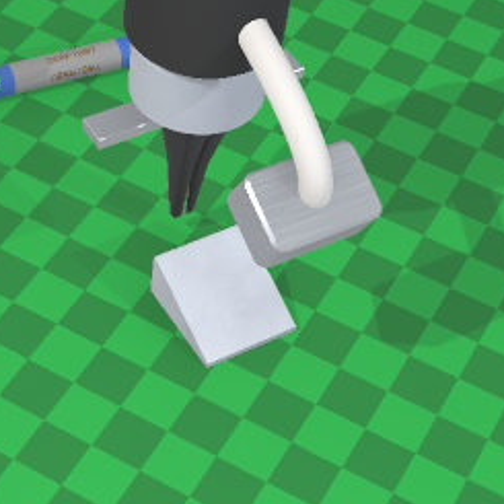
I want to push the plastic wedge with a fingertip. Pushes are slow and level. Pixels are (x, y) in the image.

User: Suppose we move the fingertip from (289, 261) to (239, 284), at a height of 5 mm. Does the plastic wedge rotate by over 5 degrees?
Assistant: No.
